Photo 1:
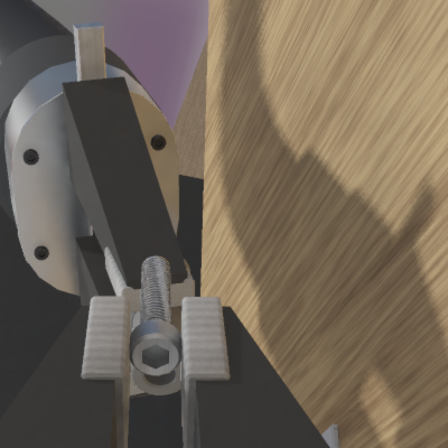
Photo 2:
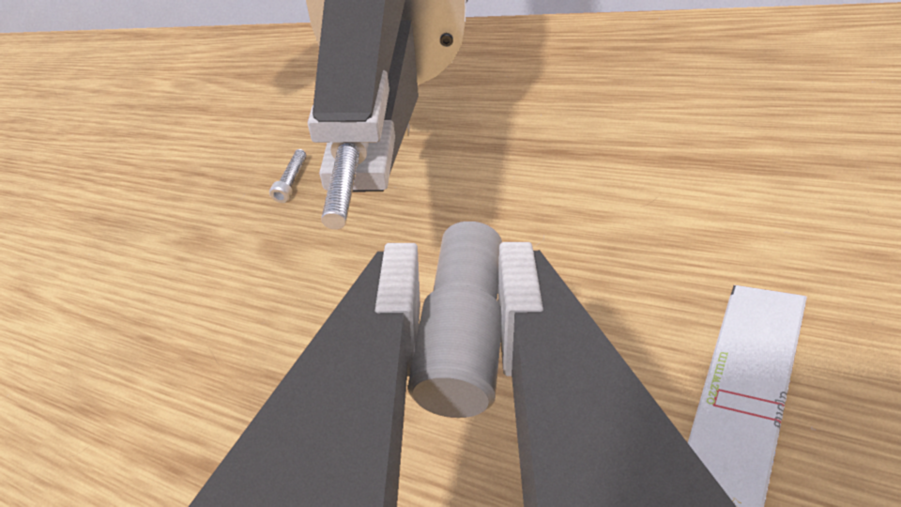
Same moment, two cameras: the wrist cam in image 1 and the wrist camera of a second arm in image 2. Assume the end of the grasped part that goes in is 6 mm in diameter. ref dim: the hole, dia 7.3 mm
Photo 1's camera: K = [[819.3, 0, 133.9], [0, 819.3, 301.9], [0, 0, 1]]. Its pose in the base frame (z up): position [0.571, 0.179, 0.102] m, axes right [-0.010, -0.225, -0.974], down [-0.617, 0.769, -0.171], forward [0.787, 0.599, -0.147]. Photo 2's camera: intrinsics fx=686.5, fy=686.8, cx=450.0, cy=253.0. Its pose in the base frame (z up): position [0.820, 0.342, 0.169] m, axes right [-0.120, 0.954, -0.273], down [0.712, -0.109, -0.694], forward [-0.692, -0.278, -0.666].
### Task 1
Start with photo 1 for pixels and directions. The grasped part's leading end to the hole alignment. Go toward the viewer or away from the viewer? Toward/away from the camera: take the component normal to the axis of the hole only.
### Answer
away

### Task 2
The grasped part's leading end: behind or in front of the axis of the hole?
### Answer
in front

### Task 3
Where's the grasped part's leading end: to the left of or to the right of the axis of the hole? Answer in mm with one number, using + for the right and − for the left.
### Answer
-0.9

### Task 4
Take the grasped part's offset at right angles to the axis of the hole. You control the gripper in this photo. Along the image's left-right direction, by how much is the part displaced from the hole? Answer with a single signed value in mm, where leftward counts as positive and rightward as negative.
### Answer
+0.9 mm

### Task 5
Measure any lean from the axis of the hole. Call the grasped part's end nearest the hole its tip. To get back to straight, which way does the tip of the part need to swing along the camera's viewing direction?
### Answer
Toward the camera

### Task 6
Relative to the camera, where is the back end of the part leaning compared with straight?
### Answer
Toward the camera
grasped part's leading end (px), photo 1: (155,267)
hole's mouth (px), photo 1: (160,375)
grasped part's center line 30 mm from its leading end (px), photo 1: (155,356)
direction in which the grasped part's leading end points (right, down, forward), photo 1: [0.02, -0.55, 0.83]
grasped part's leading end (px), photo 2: (333,221)
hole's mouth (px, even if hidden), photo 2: (472,241)
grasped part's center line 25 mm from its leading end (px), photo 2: (348,153)
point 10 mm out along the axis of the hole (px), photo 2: (476,210)
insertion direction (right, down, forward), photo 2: [-0.12, 0.73, -0.67]
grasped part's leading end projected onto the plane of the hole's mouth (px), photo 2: (330,229)
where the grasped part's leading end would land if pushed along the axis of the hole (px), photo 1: (155,259)
